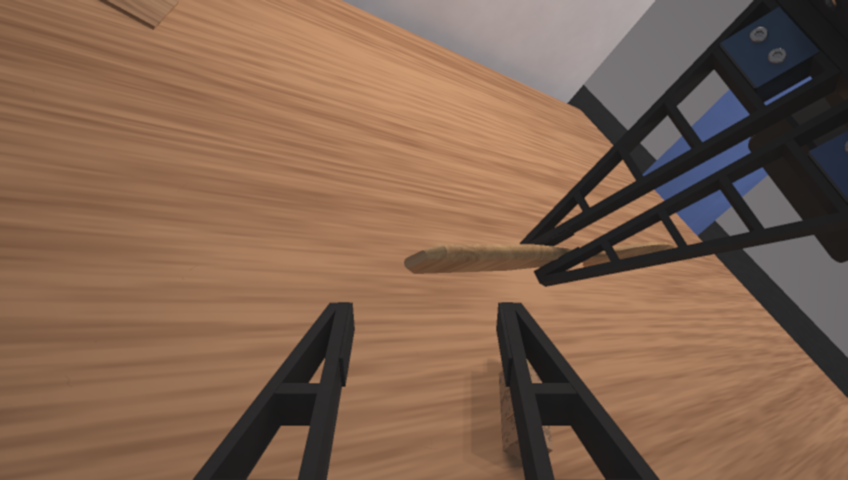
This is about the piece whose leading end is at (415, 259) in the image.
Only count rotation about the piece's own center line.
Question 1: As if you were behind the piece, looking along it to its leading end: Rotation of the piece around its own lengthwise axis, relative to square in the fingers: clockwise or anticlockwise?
anticlockwise
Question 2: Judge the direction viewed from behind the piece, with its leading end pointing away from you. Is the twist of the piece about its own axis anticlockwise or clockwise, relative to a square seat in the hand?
anticlockwise
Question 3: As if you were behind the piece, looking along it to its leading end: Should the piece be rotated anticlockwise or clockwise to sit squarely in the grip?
clockwise
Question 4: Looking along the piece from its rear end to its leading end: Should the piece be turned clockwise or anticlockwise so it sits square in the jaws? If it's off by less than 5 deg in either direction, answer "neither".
clockwise
